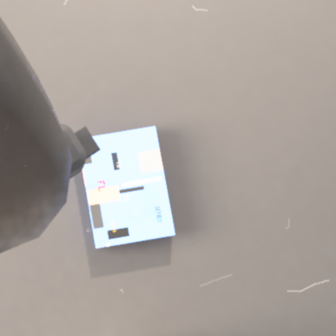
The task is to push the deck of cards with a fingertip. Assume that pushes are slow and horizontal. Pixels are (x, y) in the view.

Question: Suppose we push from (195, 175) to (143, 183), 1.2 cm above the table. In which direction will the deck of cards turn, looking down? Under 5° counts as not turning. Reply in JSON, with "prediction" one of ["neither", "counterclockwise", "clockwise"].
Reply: {"prediction": "neither"}
